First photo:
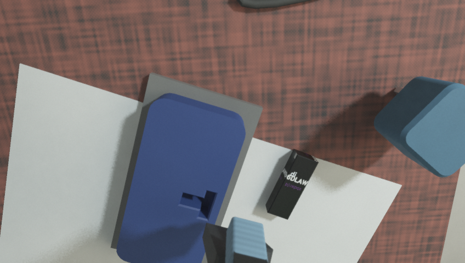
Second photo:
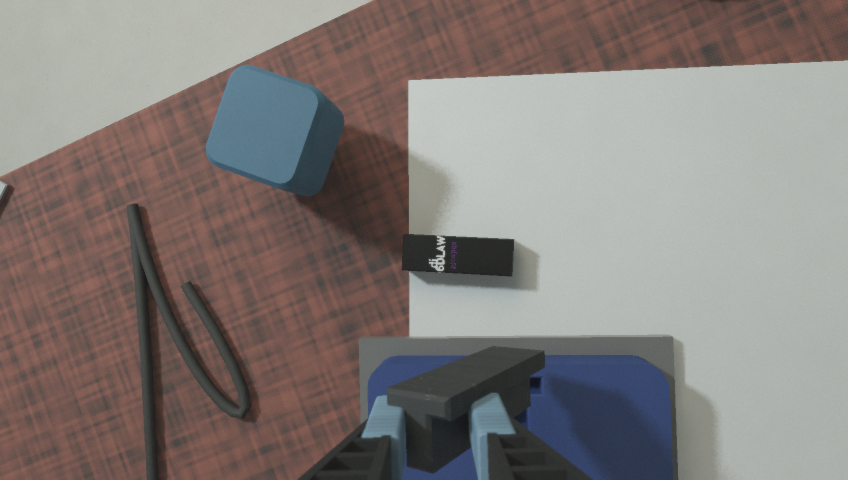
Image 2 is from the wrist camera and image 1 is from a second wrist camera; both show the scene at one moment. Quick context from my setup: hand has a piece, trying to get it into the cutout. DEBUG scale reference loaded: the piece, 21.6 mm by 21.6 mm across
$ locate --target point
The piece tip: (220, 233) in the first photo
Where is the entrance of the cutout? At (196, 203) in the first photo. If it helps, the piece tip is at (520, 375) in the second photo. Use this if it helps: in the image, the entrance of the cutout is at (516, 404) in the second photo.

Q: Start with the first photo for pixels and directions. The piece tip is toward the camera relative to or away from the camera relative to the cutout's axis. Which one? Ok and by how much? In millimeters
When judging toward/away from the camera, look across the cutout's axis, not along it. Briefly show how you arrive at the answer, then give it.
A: The first photo: leading end at (220, 233), cutout at (196, 203)
The second photo: leading end at (520, 375), cutout at (516, 404)
Let g be the gap along the axis, d the offset away from the first photo's camera, and s the offset to the right in the first photo
s ≈ 18.2 mm
In the first photo it looks 15.9 mm out along the axis: 0.54 g + 0.84 d - 0.07 s = 15.9
In the second photo it looks 3.4 mm across the axis (right is positive): 1.0 d - 0.04 s = 3.4
Solving: g = 25.4 mm, d = 4.1 mm
Final answer: 4.1 mm away

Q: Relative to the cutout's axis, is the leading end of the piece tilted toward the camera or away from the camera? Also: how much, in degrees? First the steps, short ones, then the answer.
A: Leading end at (220, 233)
20 mm back along its center line: (224, 241)
If it were straight, that would be at (220, 257)
The difference has a component of 13.3 px toward the camera
At about 1.48 px/mm, that's 13.3 / 1.48 = 9.0 mm
Its back end leans asin(9.0 / 20) = 27° that way, so its leading end points away from the camera
Final answer: 27 degrees away

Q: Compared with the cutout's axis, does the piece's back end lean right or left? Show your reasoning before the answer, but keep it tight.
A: Leading end at (220, 233)
20 mm back along its center line: (224, 241)
If it were straight, that would be at (220, 257)
The difference has a component of 2.9 px right
At about 1.79 px/mm, that's 2.9 / 1.79 = 1.6 mm
Its back end leans asin(1.6 / 20) = 5° that way, so its leading end points left
Final answer: Right
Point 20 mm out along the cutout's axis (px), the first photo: (193, 220)
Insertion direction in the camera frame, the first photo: [-0.02, -0.31, 0.95]
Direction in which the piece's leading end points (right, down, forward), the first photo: [-0.15, 0.14, 0.98]
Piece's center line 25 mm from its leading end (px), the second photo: (491, 391)
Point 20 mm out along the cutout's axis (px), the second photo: (519, 419)
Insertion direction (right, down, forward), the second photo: [0.12, 0.01, 0.99]
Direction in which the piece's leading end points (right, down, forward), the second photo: [0.56, -0.01, 0.83]
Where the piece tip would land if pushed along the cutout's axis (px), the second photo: (516, 361)
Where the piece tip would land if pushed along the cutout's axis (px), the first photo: (221, 210)
